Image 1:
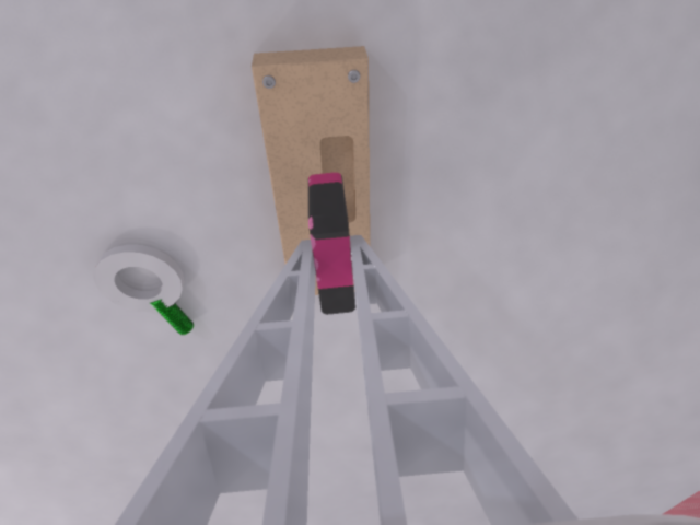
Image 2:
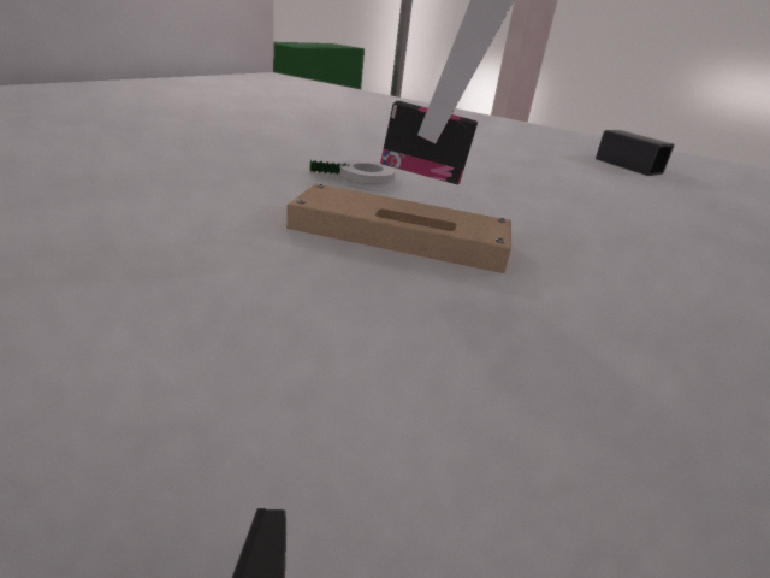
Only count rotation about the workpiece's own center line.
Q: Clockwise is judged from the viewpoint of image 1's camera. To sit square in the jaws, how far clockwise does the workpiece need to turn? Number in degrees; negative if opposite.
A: 0

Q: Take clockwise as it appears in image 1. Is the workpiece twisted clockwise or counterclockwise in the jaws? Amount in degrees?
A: 0°
